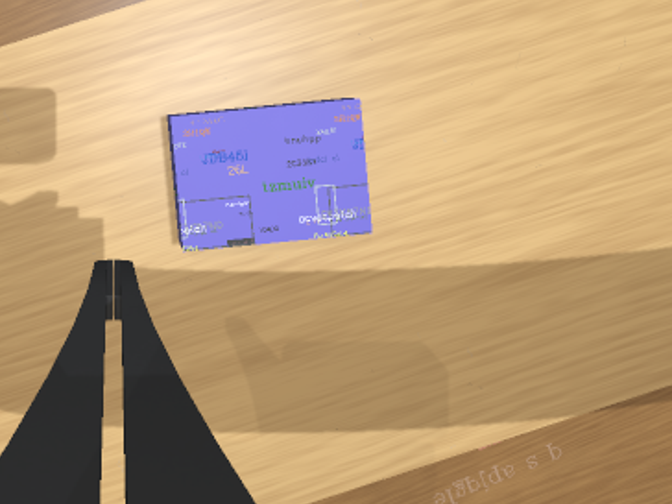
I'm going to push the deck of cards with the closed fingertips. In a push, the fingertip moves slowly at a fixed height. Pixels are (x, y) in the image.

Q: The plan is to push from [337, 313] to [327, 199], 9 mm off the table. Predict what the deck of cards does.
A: It slides, and turns counterclockwise by about 15° (seen from above).

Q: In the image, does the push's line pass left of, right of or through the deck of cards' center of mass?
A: Right of it

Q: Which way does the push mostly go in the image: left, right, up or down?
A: up
